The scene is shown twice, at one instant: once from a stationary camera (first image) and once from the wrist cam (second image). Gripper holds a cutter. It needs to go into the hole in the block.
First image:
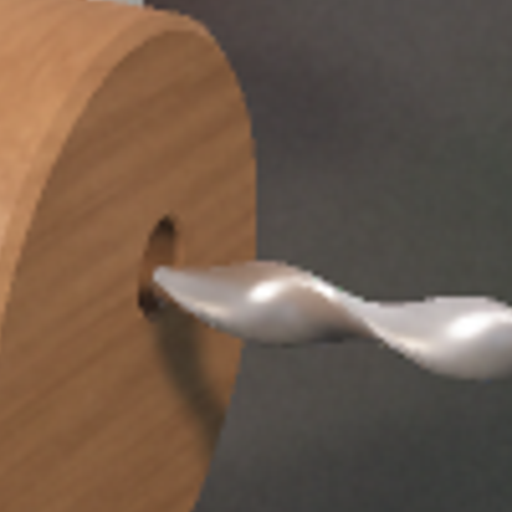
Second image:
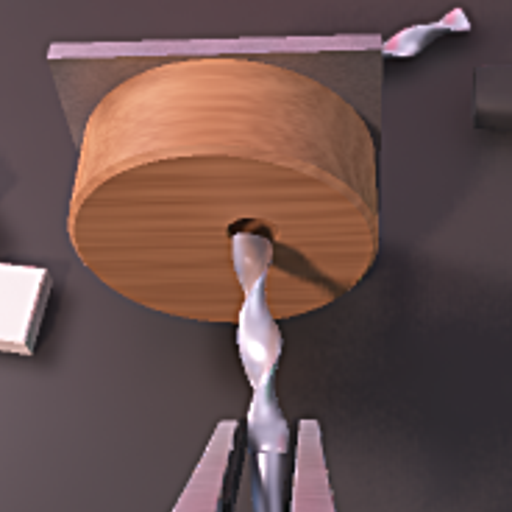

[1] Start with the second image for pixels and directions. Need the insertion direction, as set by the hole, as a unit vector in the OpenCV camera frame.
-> [-0.01, -0.69, 0.72]
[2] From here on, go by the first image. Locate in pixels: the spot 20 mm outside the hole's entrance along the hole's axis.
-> [351, 308]
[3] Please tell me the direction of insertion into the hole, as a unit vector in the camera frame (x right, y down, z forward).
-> [-0.90, -0.23, 0.37]
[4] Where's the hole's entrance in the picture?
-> [161, 267]
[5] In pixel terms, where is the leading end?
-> [163, 285]
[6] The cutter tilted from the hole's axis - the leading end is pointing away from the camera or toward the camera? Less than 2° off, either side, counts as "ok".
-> Toward
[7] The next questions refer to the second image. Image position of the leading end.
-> [251, 239]
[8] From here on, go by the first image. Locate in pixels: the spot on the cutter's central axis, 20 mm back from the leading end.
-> [359, 319]
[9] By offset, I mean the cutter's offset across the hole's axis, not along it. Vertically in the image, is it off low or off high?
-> Low
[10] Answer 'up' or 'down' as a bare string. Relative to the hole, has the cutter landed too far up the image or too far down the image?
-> down
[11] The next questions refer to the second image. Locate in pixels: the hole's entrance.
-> [253, 233]
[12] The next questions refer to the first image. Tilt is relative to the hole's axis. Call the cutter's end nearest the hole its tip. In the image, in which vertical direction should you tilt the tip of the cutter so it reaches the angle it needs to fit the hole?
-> Up
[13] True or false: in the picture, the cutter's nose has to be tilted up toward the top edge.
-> True
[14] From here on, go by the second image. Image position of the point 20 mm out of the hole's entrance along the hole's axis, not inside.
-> [250, 320]
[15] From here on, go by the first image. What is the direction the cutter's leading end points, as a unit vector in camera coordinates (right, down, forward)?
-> [-0.94, -0.19, 0.28]
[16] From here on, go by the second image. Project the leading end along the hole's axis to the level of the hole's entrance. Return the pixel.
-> [251, 237]
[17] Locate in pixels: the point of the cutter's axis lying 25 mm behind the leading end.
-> [260, 349]
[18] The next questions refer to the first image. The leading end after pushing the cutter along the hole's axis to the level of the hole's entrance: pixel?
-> [158, 284]
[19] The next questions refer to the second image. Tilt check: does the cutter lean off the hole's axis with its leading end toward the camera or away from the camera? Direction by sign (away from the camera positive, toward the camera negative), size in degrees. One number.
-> +1
